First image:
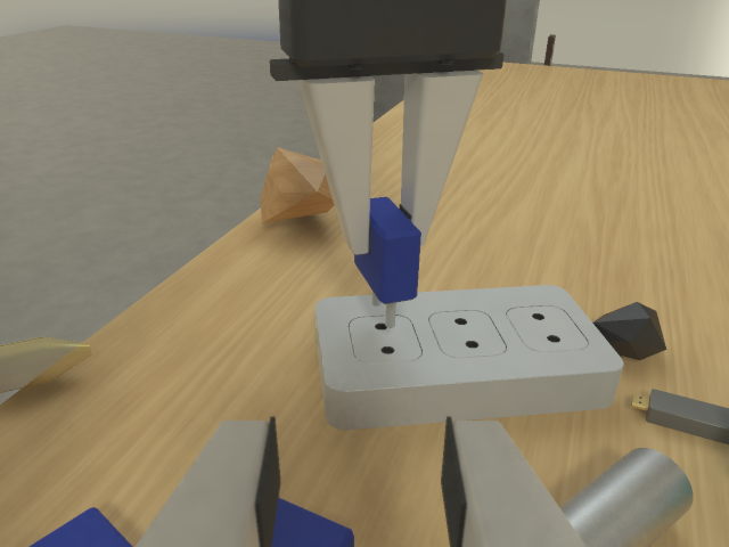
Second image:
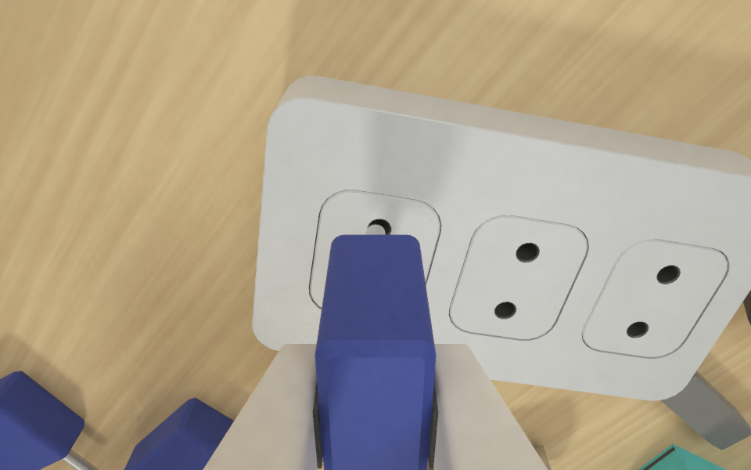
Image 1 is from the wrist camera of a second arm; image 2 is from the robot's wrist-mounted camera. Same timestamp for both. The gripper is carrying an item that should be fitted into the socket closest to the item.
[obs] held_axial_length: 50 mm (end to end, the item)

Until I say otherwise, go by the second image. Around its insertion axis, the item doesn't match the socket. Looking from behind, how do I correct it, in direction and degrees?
Clockwise by 10°
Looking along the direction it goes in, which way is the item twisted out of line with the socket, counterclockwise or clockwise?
It's twisted 10° counterclockwise out of line.
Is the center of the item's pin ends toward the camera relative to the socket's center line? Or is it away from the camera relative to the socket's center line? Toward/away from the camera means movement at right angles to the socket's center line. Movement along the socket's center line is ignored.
toward
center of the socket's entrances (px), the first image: (384, 337)
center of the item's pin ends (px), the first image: (383, 314)
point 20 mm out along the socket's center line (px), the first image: (385, 300)
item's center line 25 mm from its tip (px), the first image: (384, 266)
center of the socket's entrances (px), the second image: (372, 260)
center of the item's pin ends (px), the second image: (375, 266)
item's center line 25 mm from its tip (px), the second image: (375, 336)
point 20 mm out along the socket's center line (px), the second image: (372, 309)
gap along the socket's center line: 10 mm
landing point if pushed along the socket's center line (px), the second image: (375, 245)
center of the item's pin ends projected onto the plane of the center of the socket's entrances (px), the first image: (382, 332)
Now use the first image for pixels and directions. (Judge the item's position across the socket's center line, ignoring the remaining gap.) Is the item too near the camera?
No
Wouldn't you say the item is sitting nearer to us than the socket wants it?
No
